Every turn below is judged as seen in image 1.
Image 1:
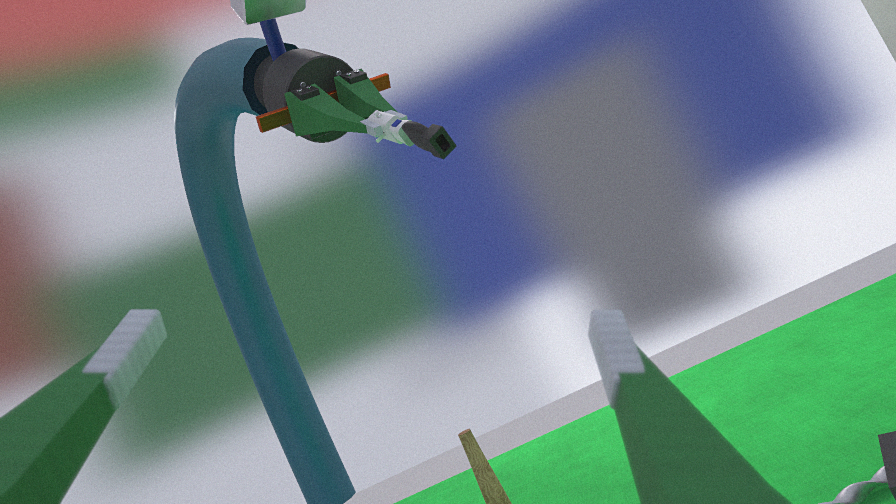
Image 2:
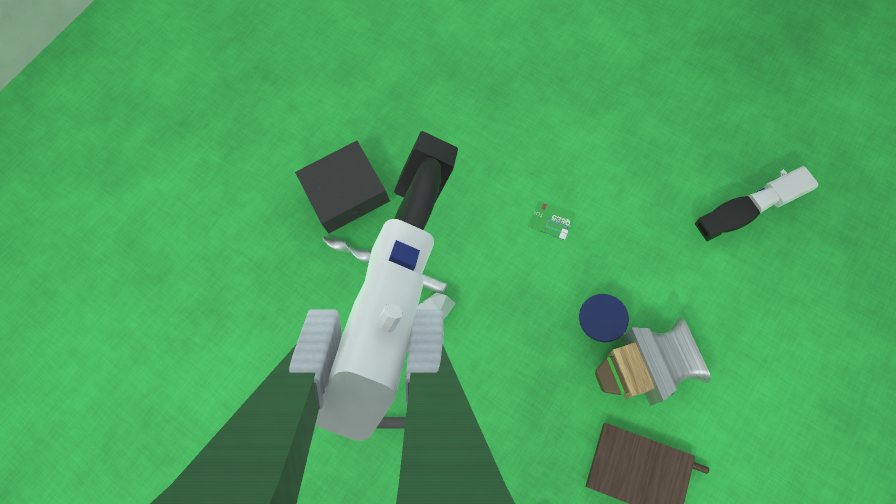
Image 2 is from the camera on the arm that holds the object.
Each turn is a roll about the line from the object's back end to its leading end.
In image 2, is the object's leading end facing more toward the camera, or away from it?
Away
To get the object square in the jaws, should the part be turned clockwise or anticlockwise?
Clockwise
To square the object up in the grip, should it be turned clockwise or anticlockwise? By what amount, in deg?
Clockwise, 25°
